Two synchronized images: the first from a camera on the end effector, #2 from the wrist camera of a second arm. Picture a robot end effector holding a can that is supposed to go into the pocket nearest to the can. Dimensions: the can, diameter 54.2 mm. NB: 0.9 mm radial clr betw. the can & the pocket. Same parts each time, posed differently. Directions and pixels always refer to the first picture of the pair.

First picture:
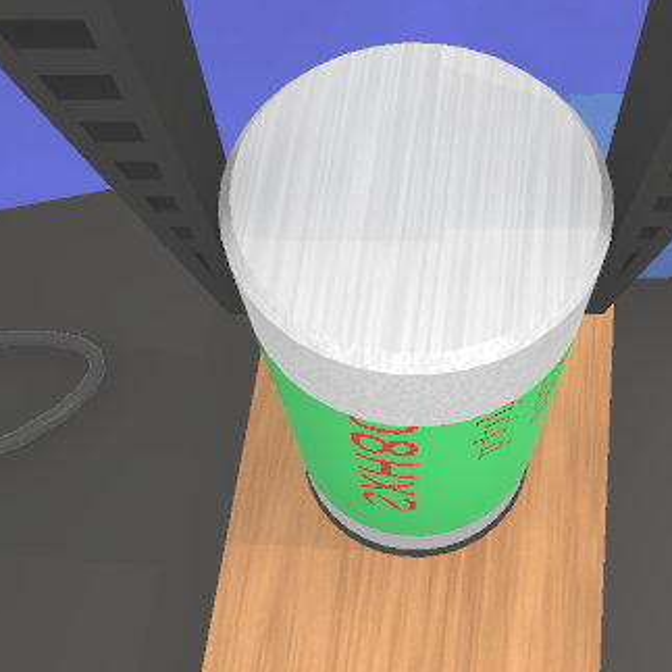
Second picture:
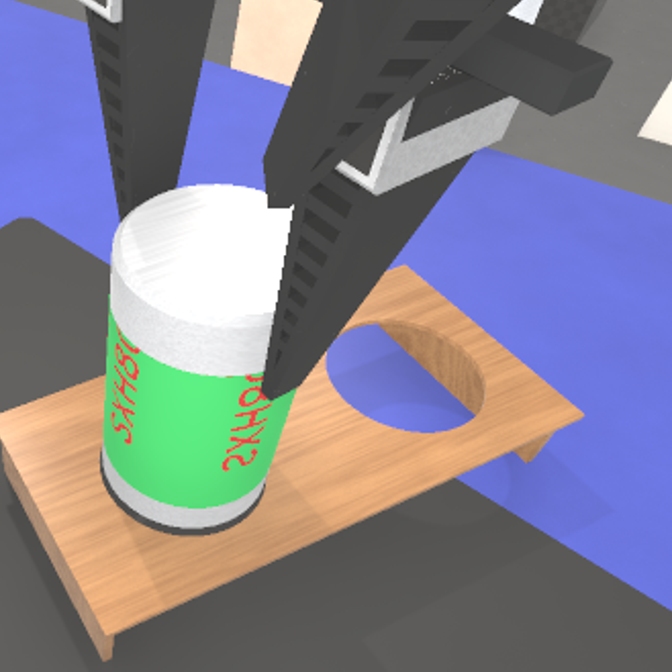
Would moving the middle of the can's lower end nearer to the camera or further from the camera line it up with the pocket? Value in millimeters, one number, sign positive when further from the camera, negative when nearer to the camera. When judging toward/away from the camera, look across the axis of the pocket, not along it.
0.0

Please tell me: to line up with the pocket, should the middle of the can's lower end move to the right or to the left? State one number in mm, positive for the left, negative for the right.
0.0

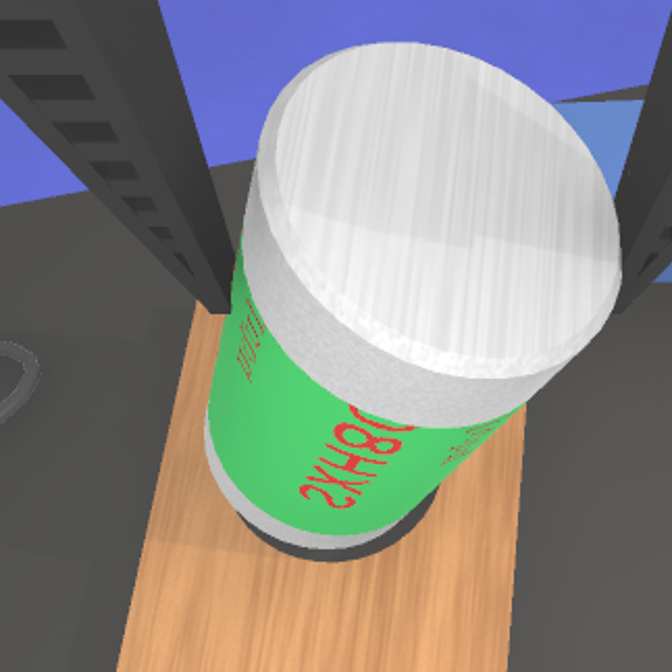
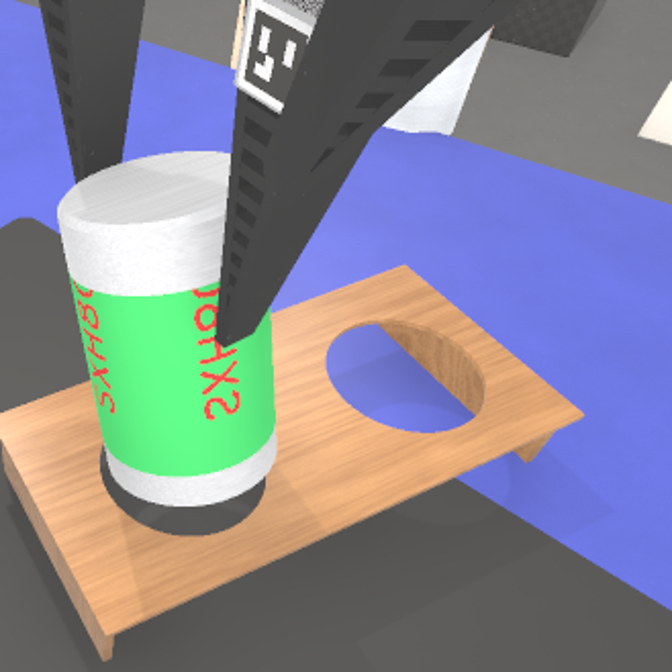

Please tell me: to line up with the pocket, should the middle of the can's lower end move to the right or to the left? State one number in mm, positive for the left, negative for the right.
-2.6

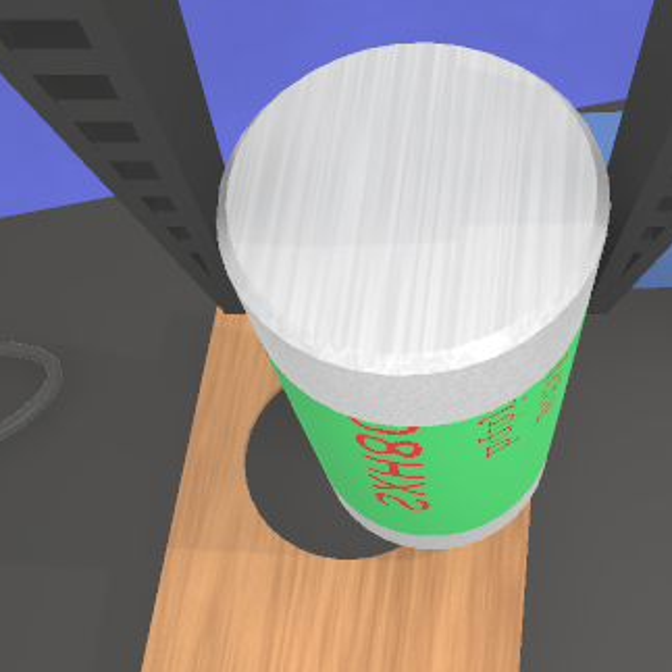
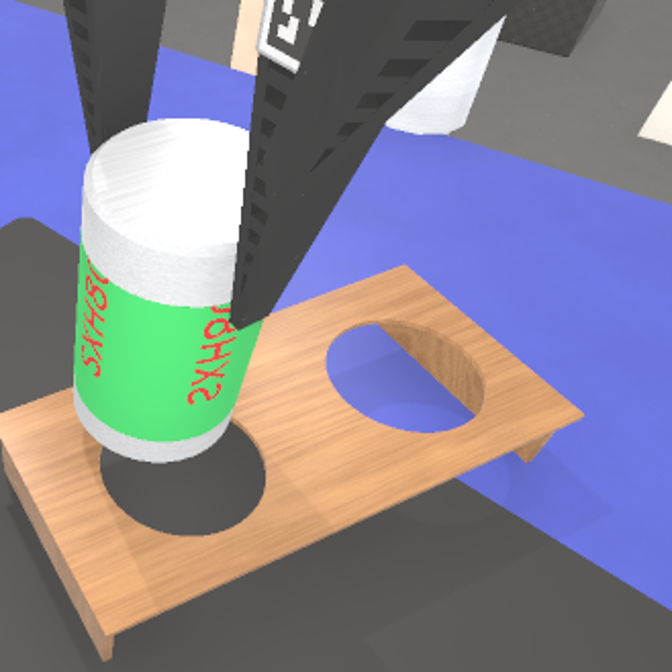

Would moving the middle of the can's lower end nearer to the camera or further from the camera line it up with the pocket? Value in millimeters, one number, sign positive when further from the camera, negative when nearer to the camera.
3.6

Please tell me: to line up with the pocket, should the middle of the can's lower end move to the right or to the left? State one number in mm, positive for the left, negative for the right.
21.4
